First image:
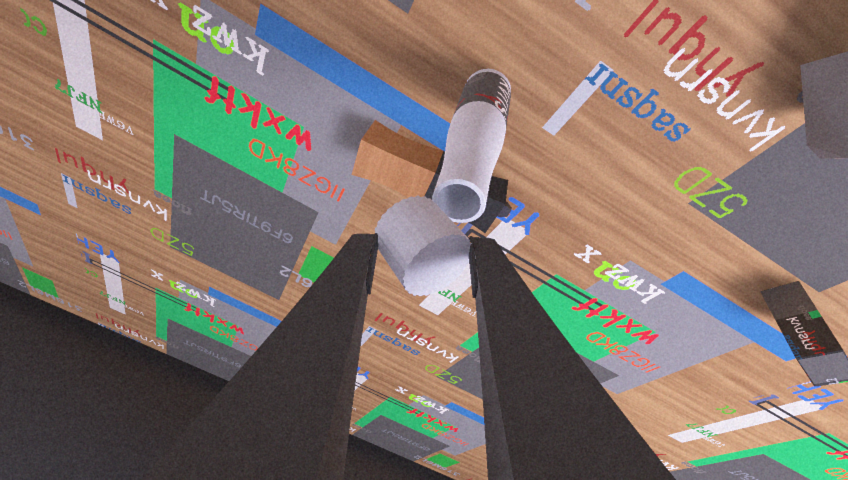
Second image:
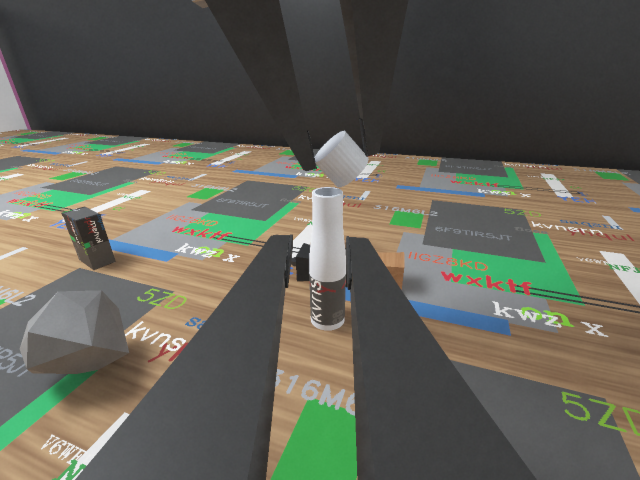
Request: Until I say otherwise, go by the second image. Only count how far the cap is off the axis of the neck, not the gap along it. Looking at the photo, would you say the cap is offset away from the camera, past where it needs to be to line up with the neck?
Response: Yes

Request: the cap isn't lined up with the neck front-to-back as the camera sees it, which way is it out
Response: back, away from the camera

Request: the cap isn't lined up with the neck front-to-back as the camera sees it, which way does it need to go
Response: forward, toward the camera

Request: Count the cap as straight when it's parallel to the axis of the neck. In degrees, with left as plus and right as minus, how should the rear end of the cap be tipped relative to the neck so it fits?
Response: -42°

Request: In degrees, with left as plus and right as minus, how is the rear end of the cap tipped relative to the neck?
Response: +42°

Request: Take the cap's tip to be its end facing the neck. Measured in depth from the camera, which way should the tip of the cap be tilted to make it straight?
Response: Toward the camera

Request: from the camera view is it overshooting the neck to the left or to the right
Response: to the right

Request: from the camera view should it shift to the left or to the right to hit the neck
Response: to the left
